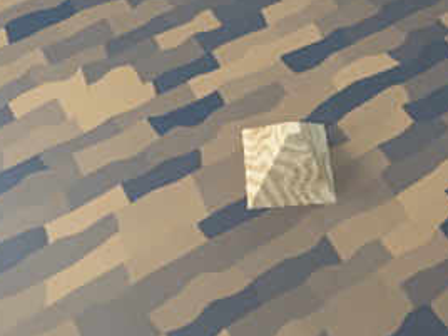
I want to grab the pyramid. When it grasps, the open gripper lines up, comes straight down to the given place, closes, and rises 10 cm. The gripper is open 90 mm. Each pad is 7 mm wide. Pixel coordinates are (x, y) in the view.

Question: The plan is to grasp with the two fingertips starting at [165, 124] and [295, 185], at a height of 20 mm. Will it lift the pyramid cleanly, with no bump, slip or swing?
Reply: No
